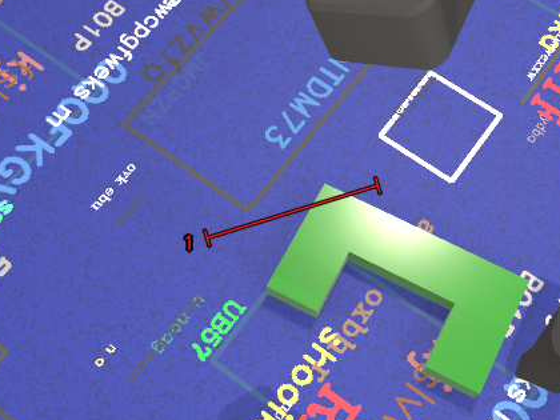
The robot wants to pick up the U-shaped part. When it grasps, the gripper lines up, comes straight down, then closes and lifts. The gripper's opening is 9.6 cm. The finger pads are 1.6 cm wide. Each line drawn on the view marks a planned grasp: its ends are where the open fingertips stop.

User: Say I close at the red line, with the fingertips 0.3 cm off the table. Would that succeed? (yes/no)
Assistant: no
